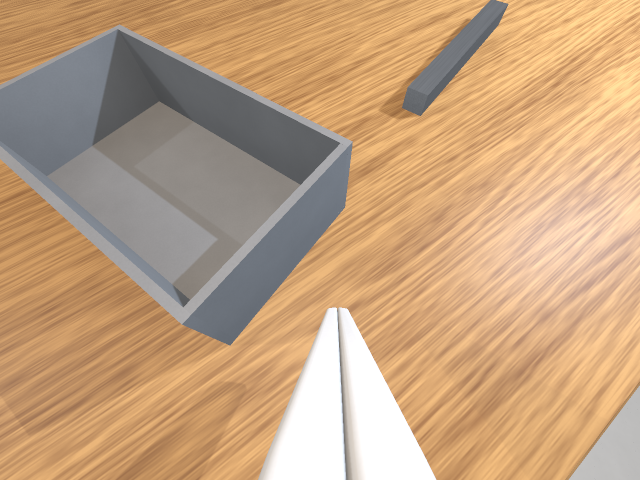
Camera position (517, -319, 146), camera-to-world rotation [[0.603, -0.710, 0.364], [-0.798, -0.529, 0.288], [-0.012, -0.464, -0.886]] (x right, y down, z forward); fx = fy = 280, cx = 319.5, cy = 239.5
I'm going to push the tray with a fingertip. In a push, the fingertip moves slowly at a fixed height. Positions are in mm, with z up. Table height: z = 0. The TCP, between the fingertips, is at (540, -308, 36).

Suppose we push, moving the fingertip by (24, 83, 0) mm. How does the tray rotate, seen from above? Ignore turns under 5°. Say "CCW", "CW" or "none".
CCW

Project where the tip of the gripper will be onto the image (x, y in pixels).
(230, 177)

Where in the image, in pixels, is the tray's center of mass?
(173, 173)
